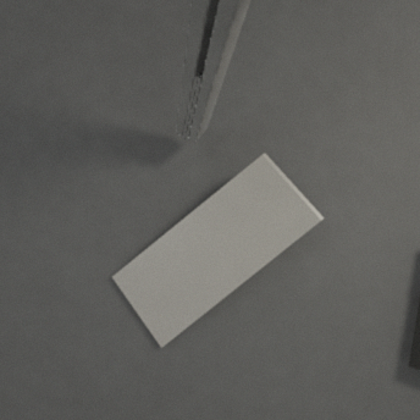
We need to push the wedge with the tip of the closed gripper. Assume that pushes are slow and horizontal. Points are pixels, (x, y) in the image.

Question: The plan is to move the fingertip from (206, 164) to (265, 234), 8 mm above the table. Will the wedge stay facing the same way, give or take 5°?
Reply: No.
